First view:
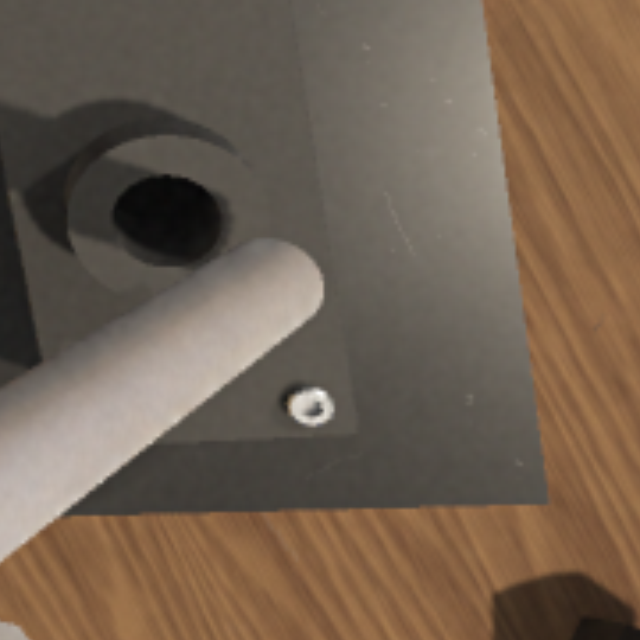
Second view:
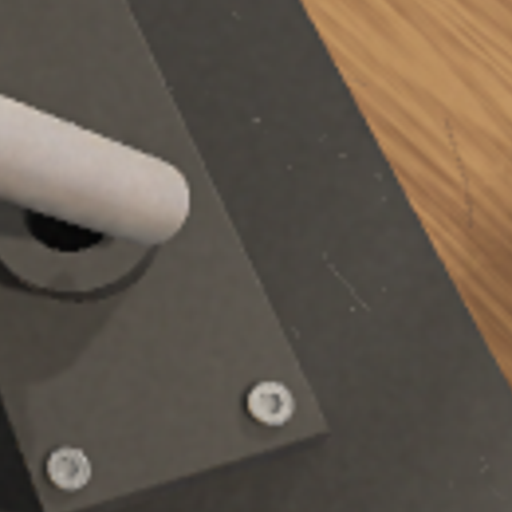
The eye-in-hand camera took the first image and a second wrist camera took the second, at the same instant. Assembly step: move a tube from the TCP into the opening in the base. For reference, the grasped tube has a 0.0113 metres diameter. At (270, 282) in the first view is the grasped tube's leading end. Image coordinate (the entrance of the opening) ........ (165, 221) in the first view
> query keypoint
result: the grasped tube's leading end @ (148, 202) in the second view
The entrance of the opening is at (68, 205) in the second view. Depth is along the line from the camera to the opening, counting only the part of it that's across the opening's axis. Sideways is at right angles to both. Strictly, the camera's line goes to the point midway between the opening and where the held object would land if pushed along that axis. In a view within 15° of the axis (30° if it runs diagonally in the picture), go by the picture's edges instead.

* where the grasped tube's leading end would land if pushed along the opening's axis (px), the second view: (153, 219)
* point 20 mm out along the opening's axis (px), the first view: (185, 276)
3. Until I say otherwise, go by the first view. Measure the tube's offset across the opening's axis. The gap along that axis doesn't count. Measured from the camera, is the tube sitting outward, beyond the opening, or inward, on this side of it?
Outward
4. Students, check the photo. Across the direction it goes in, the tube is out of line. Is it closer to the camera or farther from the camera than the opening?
Farther
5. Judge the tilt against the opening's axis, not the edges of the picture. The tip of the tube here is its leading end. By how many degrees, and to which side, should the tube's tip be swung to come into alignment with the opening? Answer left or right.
22.2 degrees, left
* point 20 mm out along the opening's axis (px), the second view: (49, 170)
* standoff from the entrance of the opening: 10.2 mm
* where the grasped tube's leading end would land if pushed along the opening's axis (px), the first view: (256, 253)
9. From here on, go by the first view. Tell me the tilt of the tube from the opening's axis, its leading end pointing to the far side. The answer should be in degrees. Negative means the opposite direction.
15.1
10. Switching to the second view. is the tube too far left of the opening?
no
